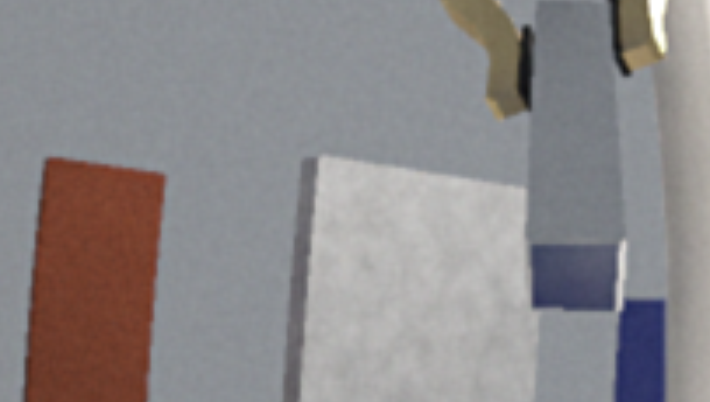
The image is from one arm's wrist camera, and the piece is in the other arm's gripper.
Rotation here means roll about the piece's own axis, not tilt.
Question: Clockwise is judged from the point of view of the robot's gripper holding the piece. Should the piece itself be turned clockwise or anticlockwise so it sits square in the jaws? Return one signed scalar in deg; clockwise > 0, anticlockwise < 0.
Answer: 25
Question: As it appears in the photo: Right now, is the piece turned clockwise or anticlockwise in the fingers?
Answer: clockwise
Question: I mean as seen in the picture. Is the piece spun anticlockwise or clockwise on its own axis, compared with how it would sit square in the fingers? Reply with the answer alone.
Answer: clockwise
